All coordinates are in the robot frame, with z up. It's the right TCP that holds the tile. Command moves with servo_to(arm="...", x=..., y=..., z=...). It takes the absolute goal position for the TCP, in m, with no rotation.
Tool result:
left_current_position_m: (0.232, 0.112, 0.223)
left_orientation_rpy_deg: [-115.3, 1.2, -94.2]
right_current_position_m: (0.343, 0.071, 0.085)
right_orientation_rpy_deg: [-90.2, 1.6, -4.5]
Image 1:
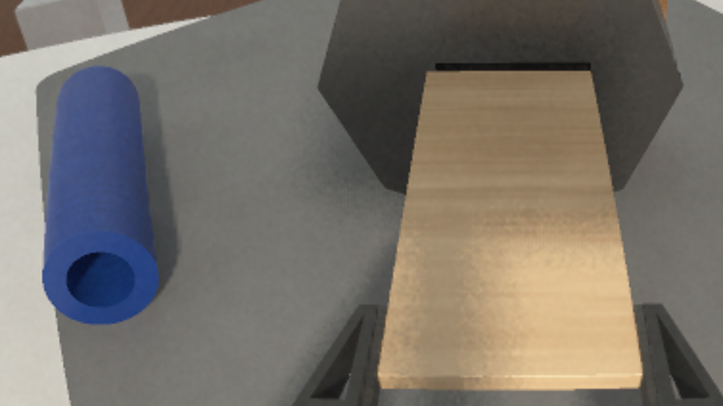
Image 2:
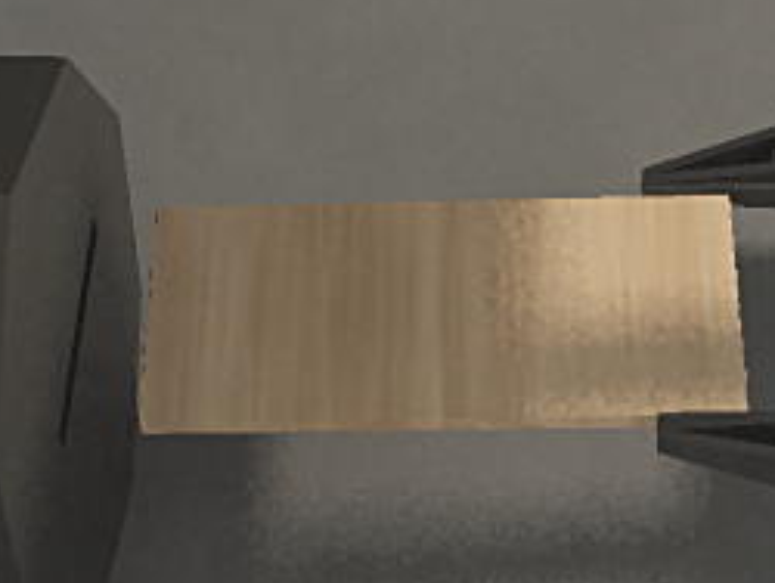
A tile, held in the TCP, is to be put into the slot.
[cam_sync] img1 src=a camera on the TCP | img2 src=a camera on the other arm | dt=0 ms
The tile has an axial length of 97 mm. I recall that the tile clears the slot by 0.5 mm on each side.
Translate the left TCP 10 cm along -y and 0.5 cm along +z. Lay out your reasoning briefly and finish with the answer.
Now at (0.232, 0.112, 0.223)
Move by (0.000, -0.100, 0.005)
x: 0.232 + 0.000 = 0.232
y: 0.112 - 0.100 = 0.012
z: 0.223 + 0.005 = 0.228
So: servo_to(arm="left", x=0.232, y=0.012, z=0.228)
